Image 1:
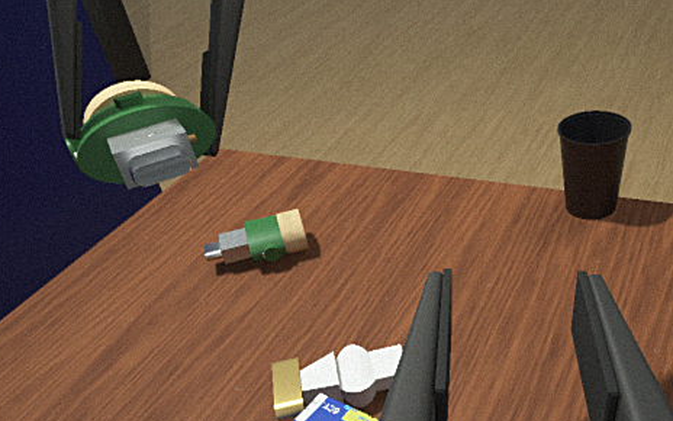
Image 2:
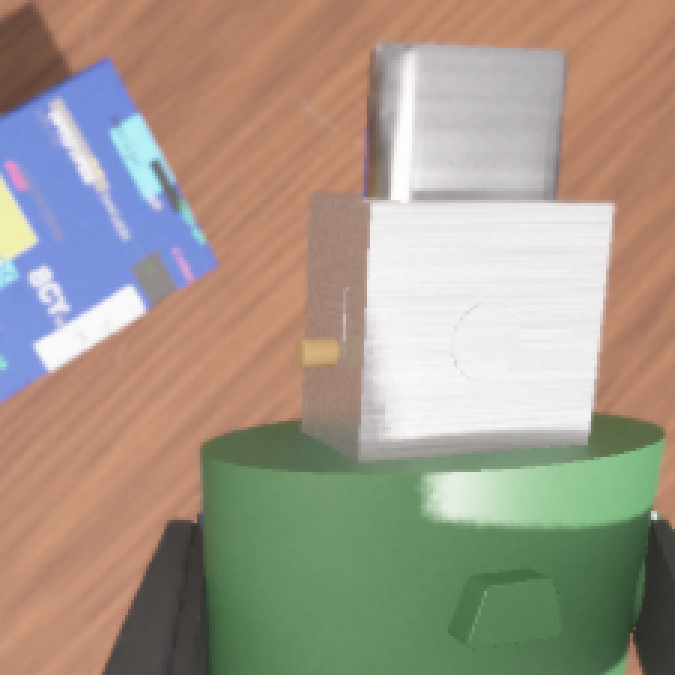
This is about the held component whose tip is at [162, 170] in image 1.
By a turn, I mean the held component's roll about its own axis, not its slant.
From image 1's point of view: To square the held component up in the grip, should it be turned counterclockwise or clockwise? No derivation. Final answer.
clockwise
